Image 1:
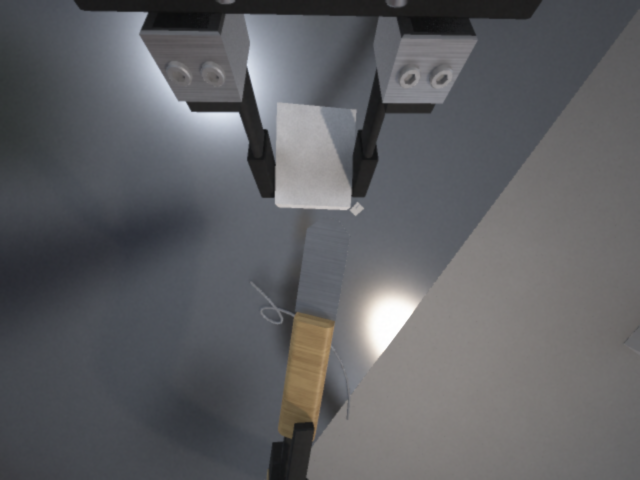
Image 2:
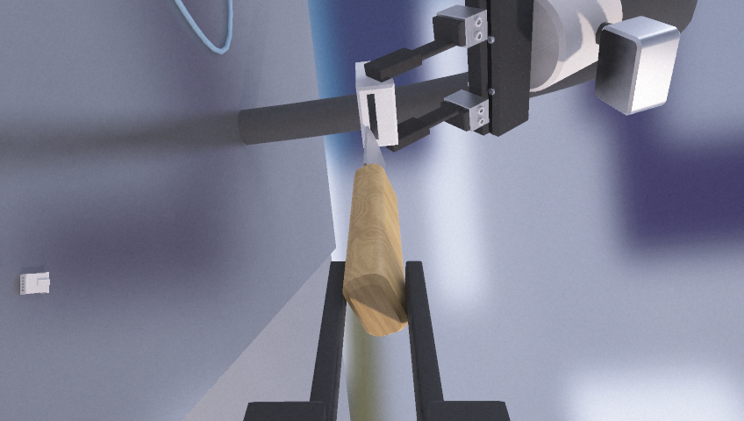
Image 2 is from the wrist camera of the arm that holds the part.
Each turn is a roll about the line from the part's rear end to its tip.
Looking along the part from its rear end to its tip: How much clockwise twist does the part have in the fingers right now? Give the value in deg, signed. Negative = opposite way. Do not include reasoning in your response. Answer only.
-23
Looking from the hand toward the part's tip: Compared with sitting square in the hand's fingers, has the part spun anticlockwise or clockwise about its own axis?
anticlockwise
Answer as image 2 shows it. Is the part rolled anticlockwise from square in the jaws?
yes
